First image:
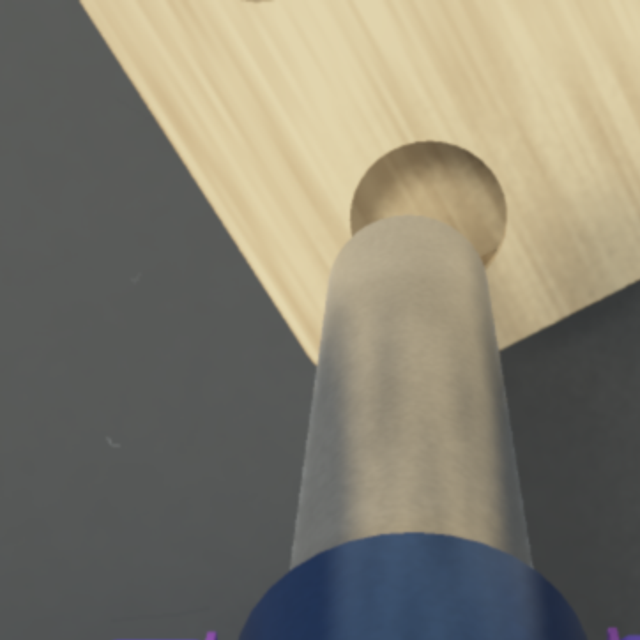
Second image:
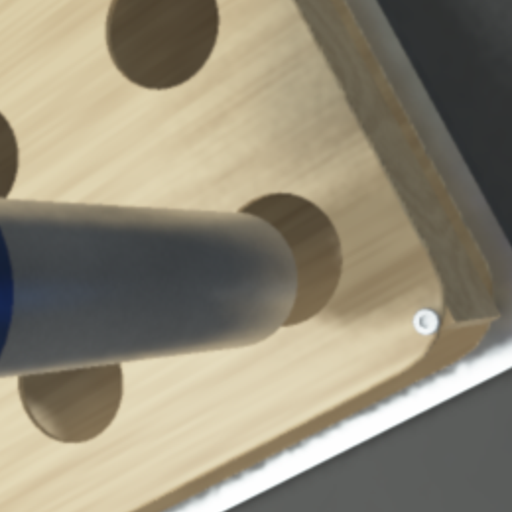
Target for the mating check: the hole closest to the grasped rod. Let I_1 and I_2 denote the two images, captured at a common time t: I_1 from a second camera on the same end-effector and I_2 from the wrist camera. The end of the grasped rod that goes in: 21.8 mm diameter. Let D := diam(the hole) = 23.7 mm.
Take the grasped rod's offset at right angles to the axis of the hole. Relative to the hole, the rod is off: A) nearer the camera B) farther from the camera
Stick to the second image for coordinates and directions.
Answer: A
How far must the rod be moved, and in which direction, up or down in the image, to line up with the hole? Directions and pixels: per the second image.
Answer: 3 mm up
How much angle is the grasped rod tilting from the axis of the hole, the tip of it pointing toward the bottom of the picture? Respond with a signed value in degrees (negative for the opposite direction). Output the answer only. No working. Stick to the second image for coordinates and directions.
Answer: 0.0
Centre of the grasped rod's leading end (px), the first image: [407, 293]
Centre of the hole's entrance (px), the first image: [428, 220]
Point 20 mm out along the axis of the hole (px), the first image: [431, 266]
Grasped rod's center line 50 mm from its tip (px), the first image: [409, 469]
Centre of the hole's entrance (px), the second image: [278, 259]
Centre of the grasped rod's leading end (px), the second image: [234, 280]
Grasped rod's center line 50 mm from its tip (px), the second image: [74, 285]
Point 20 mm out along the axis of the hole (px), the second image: [230, 260]
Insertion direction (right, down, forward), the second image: [0.51, 0.00, 0.86]
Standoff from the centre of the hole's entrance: 24 mm
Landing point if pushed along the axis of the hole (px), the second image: [291, 278]
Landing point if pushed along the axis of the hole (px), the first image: [407, 236]
